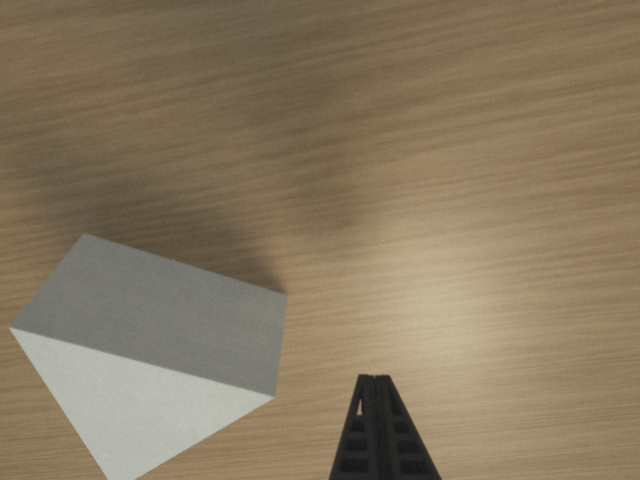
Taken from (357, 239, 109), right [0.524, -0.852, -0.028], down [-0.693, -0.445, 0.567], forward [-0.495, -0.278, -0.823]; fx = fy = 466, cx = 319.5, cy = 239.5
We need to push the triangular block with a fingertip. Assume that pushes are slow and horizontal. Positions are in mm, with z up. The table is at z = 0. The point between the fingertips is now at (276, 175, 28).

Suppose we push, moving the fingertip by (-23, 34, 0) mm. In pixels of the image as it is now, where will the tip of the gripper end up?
(221, 383)

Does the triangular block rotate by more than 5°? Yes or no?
Yes
